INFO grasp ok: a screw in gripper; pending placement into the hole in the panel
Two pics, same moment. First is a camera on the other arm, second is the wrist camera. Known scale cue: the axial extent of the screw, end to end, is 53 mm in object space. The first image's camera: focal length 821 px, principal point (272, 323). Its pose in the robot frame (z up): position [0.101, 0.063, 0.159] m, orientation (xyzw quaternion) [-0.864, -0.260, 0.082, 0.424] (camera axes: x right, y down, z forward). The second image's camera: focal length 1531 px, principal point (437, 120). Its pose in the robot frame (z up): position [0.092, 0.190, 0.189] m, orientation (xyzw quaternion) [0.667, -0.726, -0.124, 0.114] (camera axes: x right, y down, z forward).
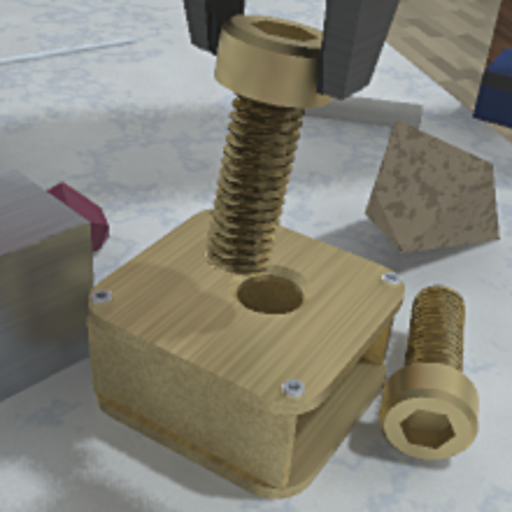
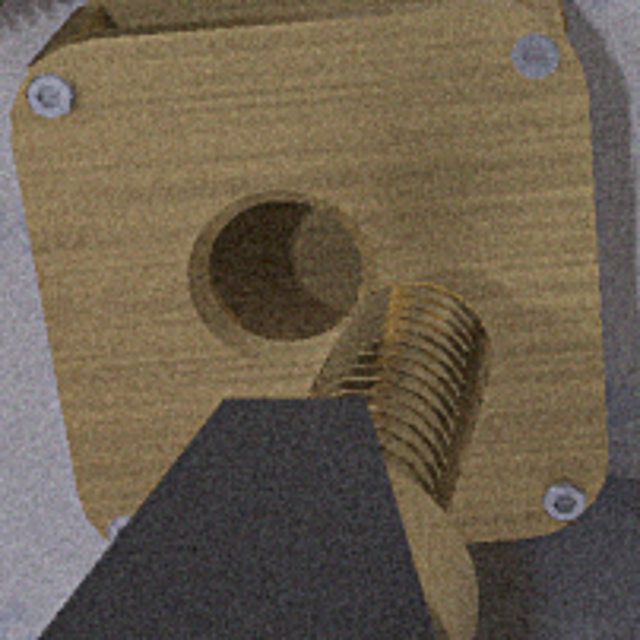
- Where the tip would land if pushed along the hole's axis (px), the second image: (420, 280)
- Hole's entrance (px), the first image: (270, 288)
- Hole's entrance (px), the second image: (283, 279)
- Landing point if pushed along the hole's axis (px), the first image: (233, 315)

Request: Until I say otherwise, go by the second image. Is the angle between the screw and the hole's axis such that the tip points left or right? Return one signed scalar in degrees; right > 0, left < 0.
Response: 10

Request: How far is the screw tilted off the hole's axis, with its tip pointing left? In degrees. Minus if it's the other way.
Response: -10
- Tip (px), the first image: (236, 261)
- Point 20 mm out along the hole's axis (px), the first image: (277, 222)
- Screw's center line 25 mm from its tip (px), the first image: (257, 161)
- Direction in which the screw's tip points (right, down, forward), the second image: [0.17, -0.30, 0.94]
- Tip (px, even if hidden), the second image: (418, 348)

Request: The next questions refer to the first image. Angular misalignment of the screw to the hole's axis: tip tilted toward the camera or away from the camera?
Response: Toward
